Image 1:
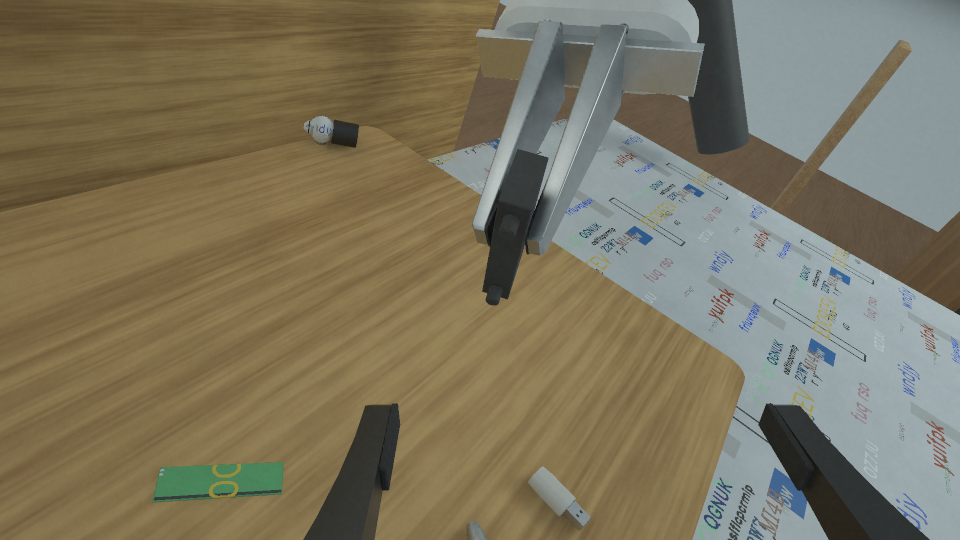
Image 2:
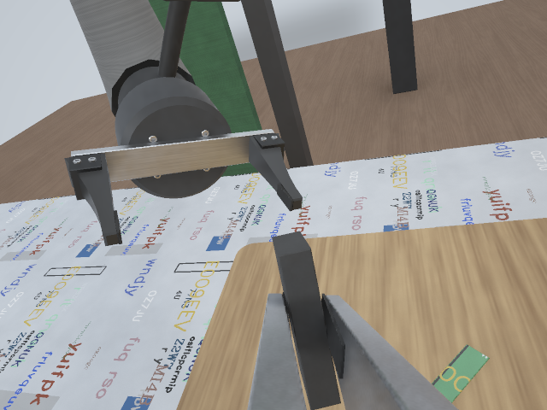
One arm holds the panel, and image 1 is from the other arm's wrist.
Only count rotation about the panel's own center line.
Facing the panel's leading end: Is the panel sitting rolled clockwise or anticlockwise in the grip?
Clockwise
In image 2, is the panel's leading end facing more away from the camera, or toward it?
Away
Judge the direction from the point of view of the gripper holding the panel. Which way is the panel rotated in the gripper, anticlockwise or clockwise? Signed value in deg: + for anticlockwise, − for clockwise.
13.9
